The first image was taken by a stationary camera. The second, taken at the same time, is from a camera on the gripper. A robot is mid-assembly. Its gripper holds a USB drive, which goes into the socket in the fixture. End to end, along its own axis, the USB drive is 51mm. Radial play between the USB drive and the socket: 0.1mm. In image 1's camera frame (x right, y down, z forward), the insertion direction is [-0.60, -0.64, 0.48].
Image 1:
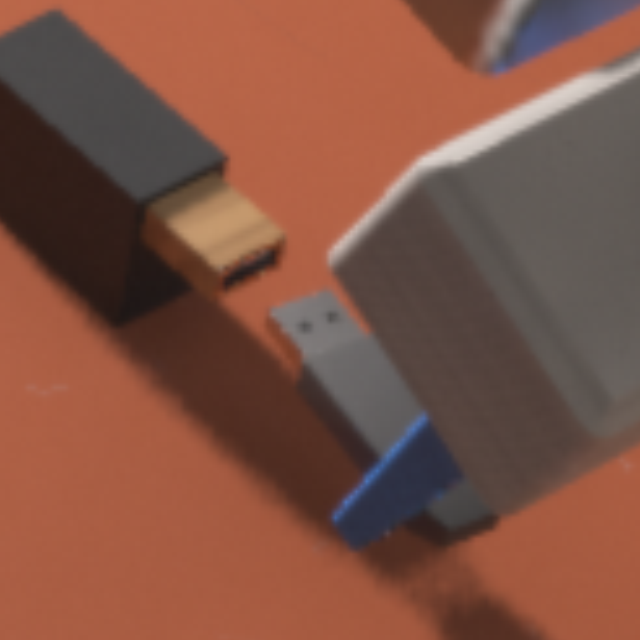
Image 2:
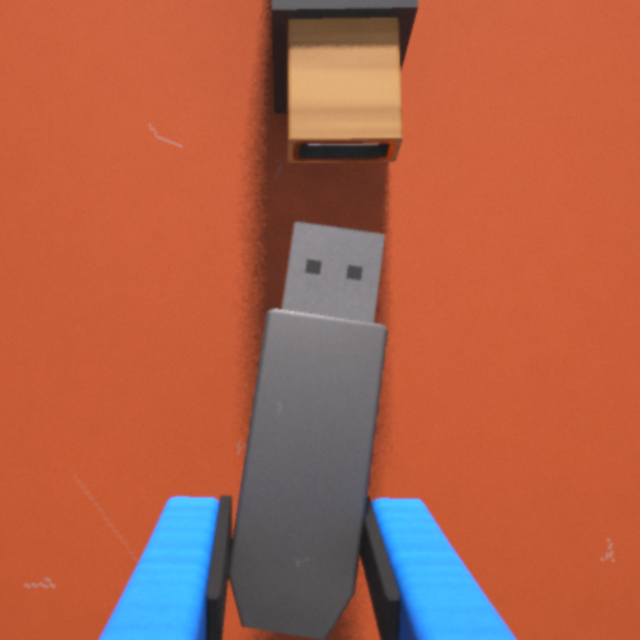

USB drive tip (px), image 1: (296, 307)
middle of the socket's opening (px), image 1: (249, 268)
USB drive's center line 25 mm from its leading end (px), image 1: (381, 414)
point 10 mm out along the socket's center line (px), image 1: (290, 304)
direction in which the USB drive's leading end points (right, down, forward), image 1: [-0.47, -0.73, 0.49]
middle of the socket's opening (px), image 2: (343, 150)
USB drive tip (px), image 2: (338, 231)
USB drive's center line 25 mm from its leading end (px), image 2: (312, 420)
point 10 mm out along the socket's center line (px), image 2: (344, 220)
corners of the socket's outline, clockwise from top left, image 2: (299, 143), (390, 142), (386, 157), (298, 158)
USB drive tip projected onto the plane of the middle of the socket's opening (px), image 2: (337, 145)
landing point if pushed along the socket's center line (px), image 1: (246, 263)
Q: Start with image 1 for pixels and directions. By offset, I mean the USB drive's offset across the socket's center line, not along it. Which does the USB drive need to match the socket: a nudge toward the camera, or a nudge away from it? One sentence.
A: It needs a nudge away from the camera.
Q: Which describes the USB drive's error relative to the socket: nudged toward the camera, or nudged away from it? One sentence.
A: It's nudged toward the camera.
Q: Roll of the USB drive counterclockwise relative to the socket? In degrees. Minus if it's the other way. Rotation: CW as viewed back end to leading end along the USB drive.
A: -1.3
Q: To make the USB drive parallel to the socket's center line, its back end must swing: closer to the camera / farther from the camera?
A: farther
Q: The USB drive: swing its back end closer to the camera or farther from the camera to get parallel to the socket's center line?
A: farther
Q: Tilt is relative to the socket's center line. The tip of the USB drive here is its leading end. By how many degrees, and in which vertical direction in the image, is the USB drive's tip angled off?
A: 8.6° up
